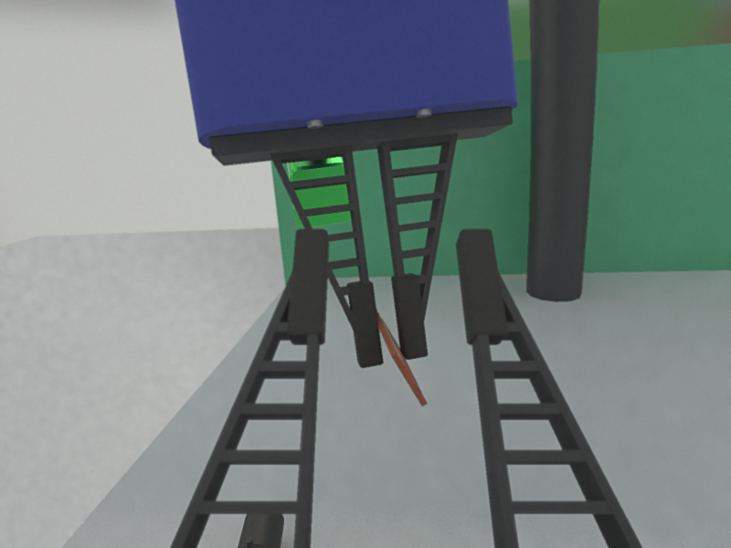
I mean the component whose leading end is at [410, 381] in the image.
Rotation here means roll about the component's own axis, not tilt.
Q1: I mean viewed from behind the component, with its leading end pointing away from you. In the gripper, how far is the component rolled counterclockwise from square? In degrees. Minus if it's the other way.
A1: -23.0
